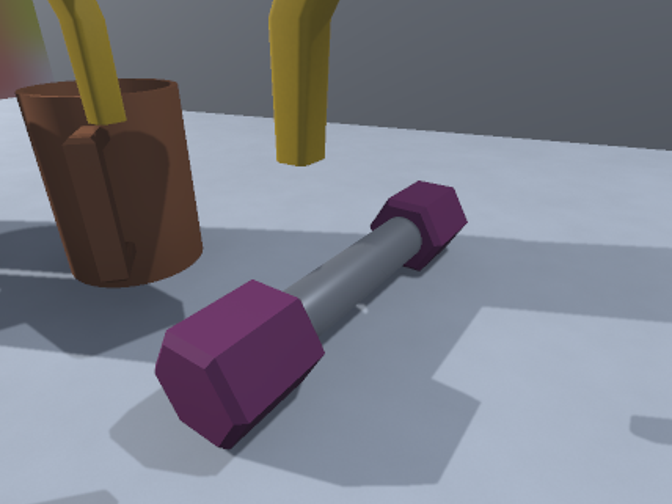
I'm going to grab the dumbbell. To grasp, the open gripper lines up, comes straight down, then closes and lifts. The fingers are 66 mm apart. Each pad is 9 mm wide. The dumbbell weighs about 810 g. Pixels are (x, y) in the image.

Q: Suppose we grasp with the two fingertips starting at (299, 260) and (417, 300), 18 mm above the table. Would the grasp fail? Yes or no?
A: No
